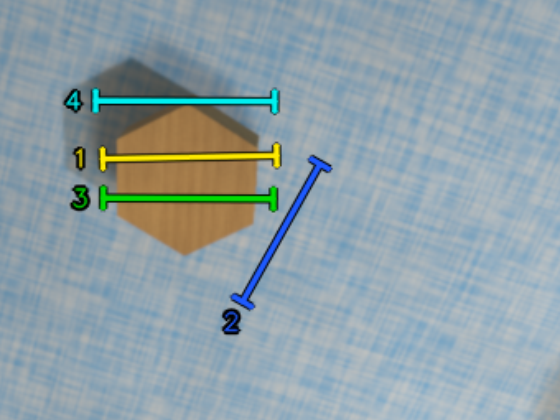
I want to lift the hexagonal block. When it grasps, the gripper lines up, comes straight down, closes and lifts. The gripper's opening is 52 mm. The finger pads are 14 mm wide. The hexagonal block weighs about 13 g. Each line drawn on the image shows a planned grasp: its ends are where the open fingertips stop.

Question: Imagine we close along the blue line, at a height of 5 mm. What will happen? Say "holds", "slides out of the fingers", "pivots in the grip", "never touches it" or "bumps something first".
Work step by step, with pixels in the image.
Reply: Open fingertips: [242, 301] and [320, 163]
Way in: clear.
Between the pads: nothing. They close 3 mm to the side of it.
Answer: never touches it
